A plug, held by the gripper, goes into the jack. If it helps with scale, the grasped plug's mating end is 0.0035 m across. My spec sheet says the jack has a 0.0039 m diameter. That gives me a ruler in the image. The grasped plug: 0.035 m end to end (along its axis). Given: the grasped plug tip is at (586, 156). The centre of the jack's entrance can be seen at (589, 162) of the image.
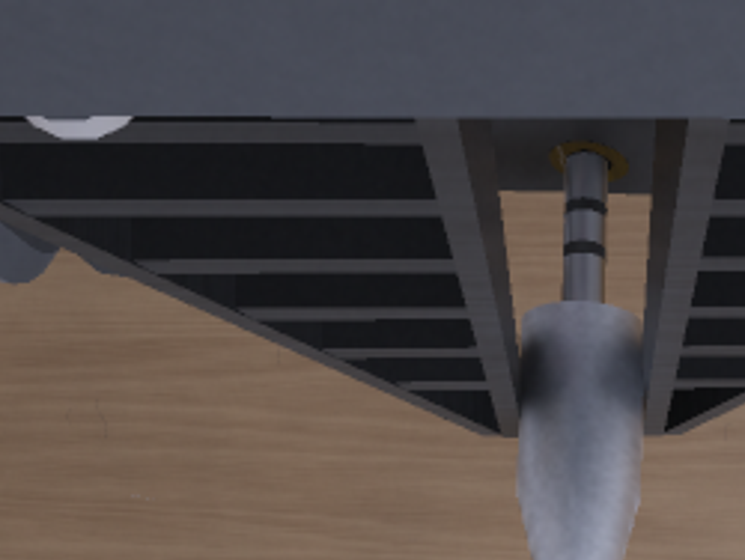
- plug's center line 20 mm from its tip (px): (581, 398)
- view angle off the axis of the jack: 63°
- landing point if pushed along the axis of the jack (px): (588, 142)
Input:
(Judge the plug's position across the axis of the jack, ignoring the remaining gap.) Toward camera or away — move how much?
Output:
3 mm away from the camera.
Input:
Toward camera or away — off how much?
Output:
3 mm toward the camera.
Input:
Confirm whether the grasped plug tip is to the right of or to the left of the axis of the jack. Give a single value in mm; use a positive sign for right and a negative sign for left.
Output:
0
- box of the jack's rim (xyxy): [565, 150, 612, 173]
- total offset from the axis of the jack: 3 mm
